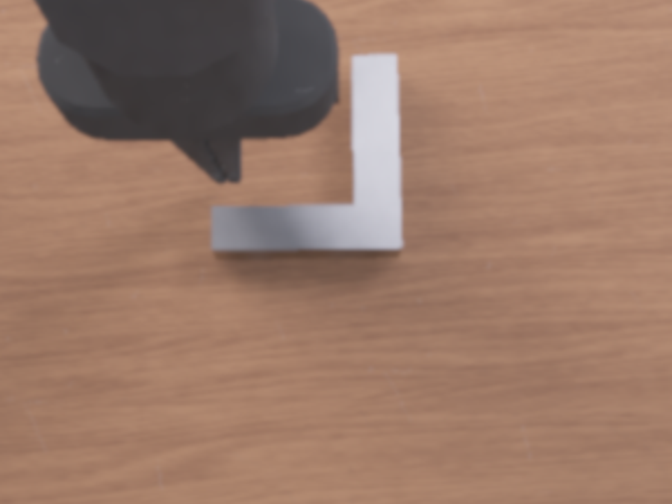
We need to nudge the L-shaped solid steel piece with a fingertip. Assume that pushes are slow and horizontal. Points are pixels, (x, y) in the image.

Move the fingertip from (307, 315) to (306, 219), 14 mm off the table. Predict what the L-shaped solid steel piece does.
It slides, and turns clockwise by about 5° (seen from above).
